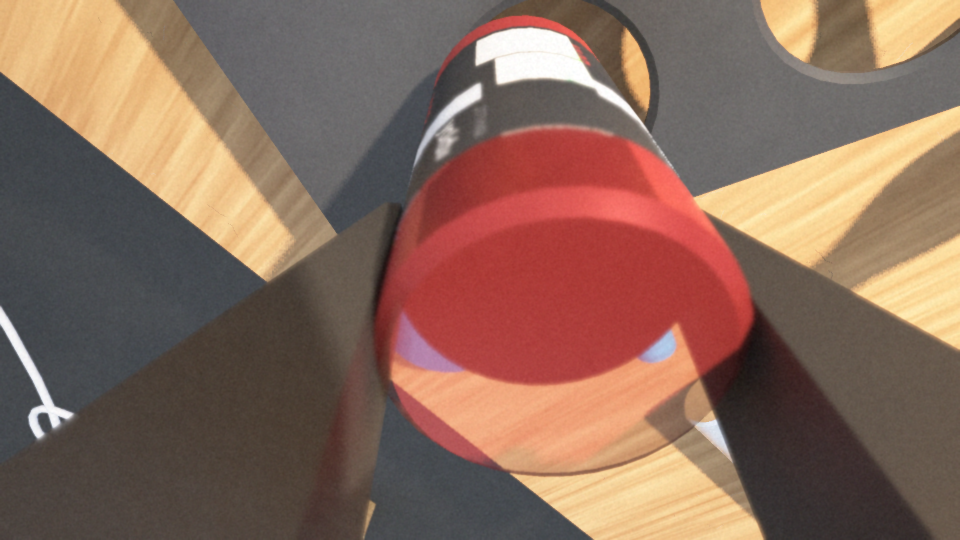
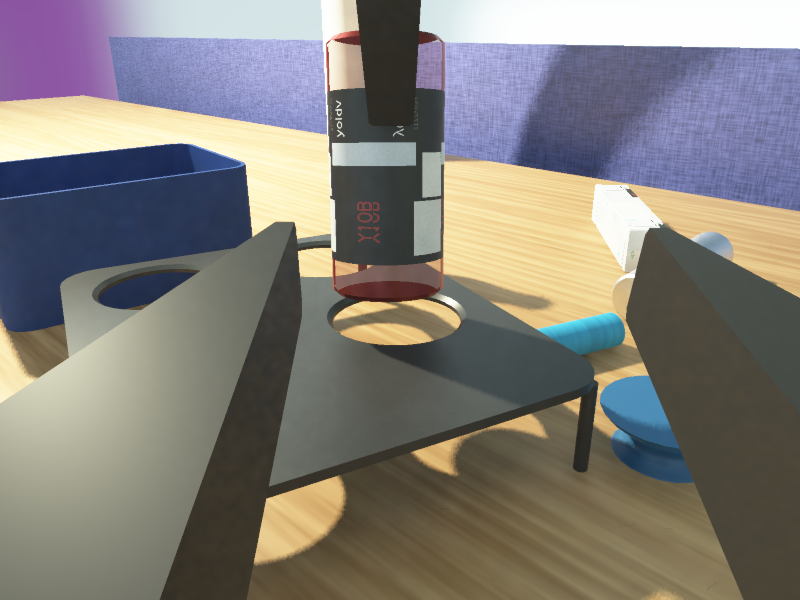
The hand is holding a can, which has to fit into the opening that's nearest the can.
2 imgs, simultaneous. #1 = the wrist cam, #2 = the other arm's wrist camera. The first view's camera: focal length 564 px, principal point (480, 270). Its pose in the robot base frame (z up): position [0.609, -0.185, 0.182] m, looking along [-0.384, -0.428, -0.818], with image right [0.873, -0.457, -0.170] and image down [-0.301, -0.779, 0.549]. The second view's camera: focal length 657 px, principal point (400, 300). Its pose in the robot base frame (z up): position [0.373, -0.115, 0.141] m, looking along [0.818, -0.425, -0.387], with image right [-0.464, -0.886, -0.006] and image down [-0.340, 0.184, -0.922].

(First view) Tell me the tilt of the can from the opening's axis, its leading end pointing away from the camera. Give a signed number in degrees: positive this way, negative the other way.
2.3

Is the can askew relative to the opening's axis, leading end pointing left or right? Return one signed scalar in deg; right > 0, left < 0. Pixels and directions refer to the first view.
-9.3

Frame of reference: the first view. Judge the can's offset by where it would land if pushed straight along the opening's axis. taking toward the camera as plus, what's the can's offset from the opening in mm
+1.4 mm

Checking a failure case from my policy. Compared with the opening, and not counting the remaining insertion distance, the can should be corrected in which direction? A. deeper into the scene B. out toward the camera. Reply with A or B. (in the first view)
A
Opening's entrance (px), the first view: (549, 104)
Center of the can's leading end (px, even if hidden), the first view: (518, 107)
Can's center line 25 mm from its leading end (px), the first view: (525, 146)
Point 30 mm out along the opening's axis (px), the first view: (539, 148)
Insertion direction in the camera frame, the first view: [0.17, -0.55, 0.82]
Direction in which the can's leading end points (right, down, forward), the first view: [0.00, -0.56, 0.83]
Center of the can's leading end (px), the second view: (388, 290)
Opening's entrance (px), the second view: (396, 313)
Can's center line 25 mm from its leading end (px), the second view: (387, 223)
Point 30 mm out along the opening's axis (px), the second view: (395, 240)
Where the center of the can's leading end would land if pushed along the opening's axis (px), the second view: (388, 321)
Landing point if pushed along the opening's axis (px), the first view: (524, 91)
